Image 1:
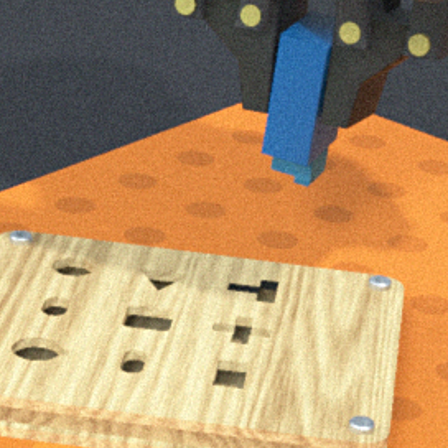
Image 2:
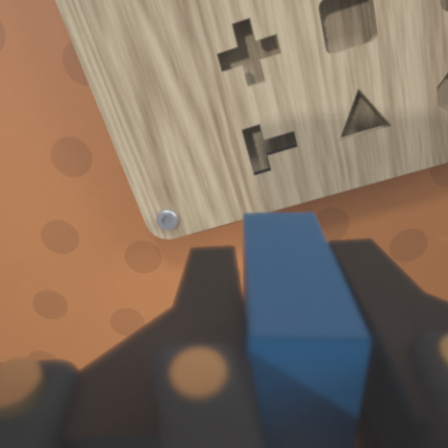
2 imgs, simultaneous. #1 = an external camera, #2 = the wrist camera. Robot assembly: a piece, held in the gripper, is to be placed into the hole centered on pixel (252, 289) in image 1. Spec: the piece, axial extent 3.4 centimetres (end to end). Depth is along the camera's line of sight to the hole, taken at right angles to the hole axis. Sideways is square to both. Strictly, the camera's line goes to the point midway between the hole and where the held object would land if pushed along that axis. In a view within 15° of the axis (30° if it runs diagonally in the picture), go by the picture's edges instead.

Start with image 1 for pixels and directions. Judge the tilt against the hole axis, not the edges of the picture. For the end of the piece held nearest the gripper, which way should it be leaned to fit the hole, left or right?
left

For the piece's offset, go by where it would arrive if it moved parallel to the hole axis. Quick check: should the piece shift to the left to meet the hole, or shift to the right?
It should shift to the left.

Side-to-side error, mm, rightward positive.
6.8 mm

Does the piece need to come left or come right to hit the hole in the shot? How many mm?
Left, 6.8 mm

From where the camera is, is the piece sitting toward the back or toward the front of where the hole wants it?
back

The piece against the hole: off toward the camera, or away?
away

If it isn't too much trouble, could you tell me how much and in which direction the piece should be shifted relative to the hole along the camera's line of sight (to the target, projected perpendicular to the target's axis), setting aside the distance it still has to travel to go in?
11.0 mm toward the camera

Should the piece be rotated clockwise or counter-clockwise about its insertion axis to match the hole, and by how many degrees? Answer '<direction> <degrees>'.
counter-clockwise 15

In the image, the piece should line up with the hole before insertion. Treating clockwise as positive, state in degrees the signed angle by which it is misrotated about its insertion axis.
+15°
